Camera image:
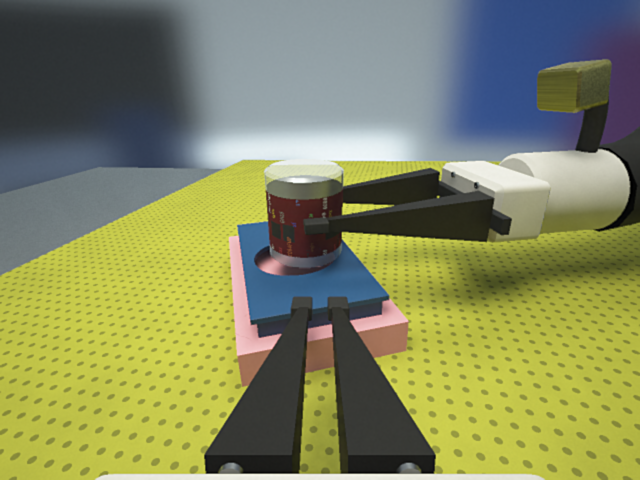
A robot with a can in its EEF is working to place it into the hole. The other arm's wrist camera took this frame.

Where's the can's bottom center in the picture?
(305, 251)
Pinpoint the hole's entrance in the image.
(295, 255)
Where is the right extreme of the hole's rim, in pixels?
(335, 253)
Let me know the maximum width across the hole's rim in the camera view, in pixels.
81 px
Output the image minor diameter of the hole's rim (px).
36 px
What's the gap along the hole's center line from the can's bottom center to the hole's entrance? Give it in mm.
2.6 mm
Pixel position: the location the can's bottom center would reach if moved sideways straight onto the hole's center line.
(294, 252)
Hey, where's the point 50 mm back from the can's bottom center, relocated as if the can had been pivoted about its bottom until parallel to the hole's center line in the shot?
(302, 187)
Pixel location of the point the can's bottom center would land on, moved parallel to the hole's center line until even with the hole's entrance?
(306, 254)
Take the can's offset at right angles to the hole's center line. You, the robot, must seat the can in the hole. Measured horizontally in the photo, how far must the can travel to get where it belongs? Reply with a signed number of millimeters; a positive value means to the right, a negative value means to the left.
-8.5 mm
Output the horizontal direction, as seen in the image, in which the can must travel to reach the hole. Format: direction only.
left
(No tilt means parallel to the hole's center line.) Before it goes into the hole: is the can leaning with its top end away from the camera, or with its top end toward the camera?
toward
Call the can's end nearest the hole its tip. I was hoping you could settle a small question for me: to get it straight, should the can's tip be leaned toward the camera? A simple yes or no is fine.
Yes
